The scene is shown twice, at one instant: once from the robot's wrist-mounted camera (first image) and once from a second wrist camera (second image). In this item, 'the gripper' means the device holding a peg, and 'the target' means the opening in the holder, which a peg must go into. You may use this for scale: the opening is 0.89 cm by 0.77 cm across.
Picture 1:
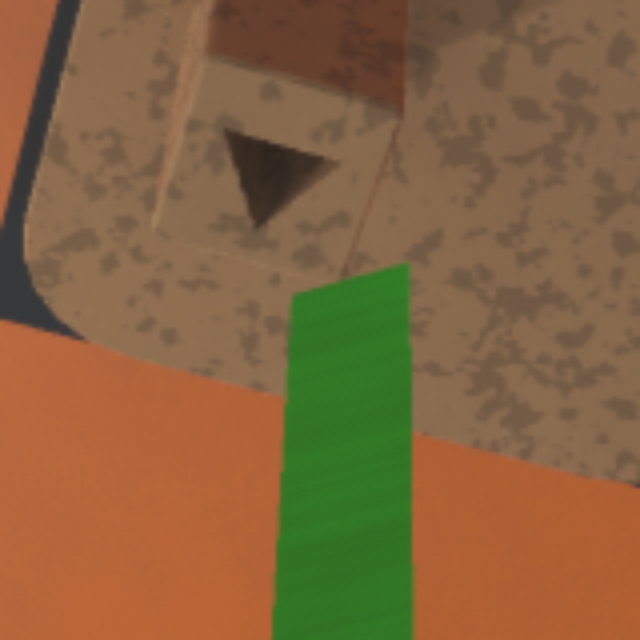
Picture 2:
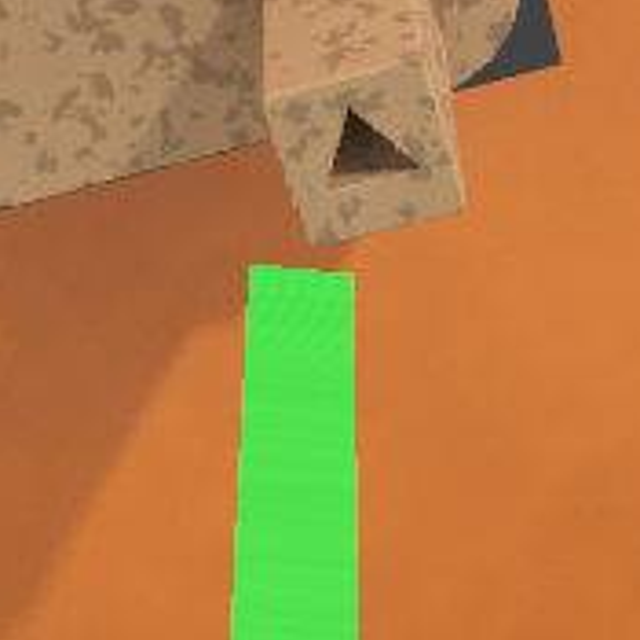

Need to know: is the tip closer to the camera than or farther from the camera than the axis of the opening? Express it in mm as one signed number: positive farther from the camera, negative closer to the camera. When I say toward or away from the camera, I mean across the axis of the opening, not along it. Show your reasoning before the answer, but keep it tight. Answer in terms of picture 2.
Picture 2: tip at [297, 291], opening at [364, 157]
Picture 1: tip at [362, 303], opening at [274, 175]
Let g be the gap along the axis, d the offset away from picture 2's camera, and s the offset to the right in picture 2
s ≈ -6.1 mm
In picture 2 it looks 10.5 mm out along the axis: 0.53 g + 0.85 d + 0.03 s = 10.5
In picture 1 it looks 7.8 mm out along the axis: 0.54 g - 0.76 d - 0.35 s = 7.8
Solving: g = 15.0 mm, d = 3.2 mm
=> 3.2

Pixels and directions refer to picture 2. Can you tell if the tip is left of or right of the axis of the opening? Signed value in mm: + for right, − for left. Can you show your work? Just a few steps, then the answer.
Tip at [297, 291], opening at [364, 157]
Gap along the axis ≈ 14.9 mm
Pushed straight in, it lands at [296, 191]
Its miss has a component of 69.2 px left
Scale that way ≈ 11.35 px/mm
Offset = 69.2 / 11.35 = 6.1 mm
=> -6.1

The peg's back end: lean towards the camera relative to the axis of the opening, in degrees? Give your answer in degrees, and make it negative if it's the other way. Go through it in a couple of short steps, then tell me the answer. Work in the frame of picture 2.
If it were straight, the peg would be seen about 36° from end-on
It's seen about 37° from end-on
Its back end leans 37 - 36 = 1° farther from the camera, so its tip points closer to the camera
=> -1

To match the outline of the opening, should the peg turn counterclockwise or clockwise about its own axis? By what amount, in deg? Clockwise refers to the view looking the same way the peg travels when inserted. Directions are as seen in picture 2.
37° clockwise

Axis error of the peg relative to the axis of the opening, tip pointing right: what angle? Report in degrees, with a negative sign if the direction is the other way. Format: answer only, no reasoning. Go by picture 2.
1
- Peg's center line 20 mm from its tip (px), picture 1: [359, 496]
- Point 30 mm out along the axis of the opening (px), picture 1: [243, 437]
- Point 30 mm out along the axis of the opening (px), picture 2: [378, 371]
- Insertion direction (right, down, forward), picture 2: [-0.02, -0.64, 0.77]
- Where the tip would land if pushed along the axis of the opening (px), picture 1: [369, 182]

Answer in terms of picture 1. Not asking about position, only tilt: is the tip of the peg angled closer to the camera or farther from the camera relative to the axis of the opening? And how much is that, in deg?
0°
